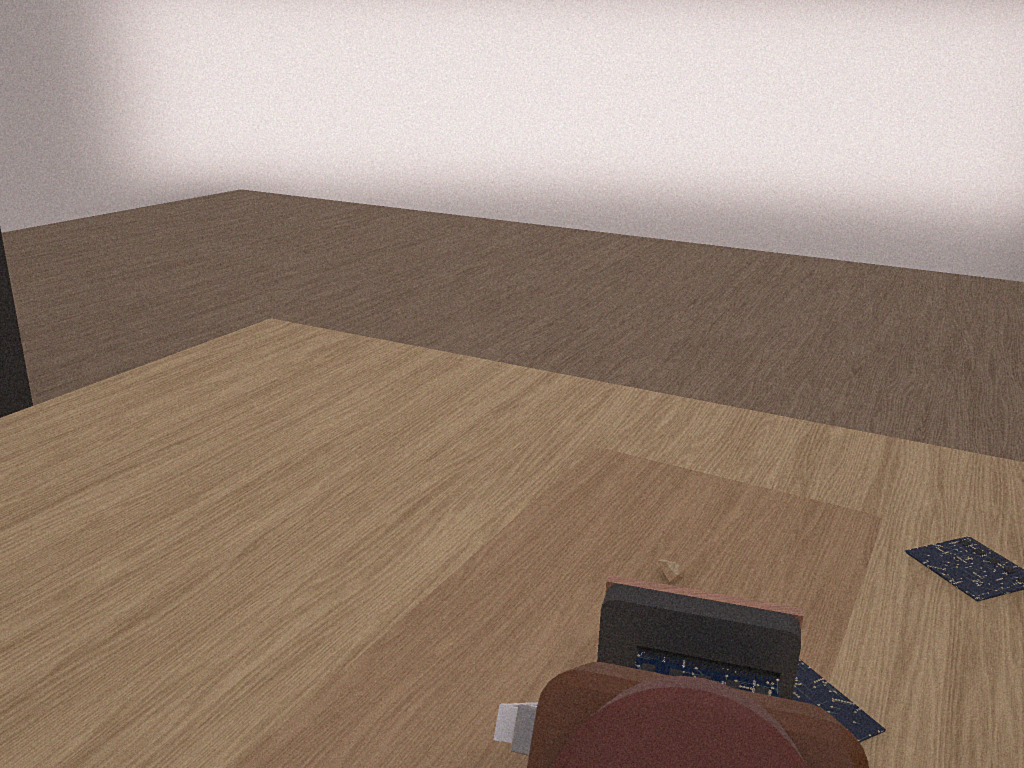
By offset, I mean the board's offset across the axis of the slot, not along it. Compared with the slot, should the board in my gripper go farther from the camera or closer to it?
It should go farther from the camera.
